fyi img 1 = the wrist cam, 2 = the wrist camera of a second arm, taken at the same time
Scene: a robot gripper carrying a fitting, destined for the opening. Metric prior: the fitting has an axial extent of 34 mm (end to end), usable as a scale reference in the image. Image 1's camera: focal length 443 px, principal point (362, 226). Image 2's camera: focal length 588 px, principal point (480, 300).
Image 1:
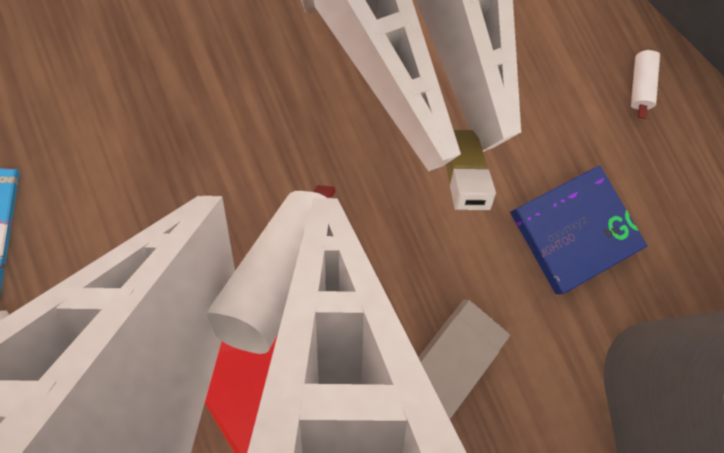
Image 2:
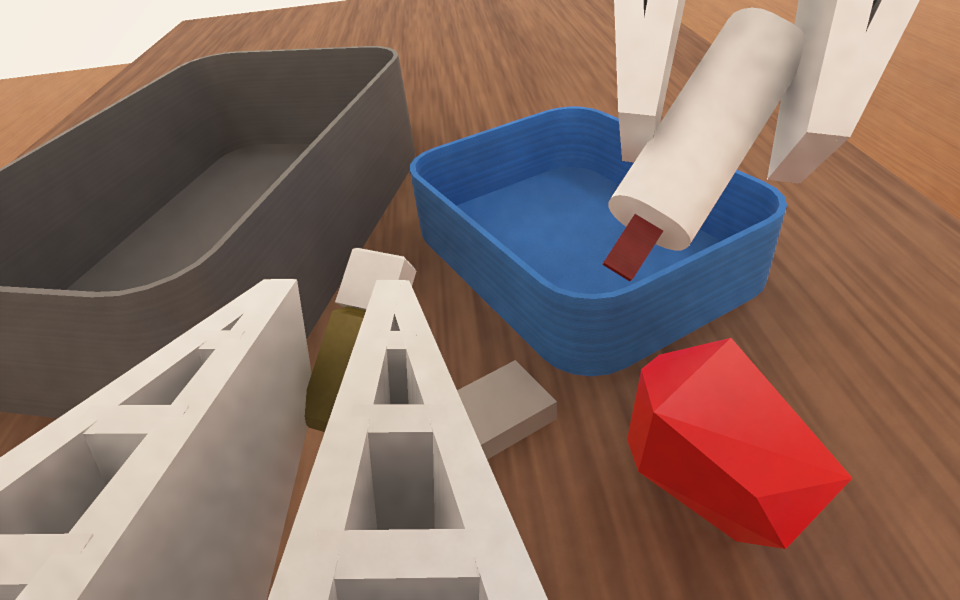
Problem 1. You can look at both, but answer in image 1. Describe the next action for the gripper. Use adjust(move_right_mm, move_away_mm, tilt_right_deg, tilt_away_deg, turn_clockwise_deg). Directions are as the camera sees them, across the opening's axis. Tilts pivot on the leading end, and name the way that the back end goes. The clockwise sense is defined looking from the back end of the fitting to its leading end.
adjust(29.4, 9.9, 19, 3, 12)
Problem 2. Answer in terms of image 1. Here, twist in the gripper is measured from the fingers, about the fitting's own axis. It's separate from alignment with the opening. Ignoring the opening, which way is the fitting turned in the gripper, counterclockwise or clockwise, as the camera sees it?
It's turned counterclockwise in the gripper.
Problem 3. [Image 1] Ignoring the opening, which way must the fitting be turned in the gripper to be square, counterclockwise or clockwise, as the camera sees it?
It must be turned clockwise in the gripper.
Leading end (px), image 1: (326, 187)
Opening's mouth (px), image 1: (475, 202)
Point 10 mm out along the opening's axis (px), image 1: (484, 238)
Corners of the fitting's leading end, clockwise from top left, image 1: (317, 184), (335, 186), (336, 190), (318, 189)
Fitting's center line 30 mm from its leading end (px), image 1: (250, 310)
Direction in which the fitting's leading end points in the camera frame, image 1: [0.33, -0.68, 0.66]
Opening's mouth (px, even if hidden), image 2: (385, 257)
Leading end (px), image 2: (616, 272)
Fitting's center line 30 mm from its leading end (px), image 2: (747, 68)
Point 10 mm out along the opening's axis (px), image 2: (406, 191)
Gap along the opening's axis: 2.0 mm
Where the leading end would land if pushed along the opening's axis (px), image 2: (613, 288)
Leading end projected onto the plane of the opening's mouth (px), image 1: (327, 181)
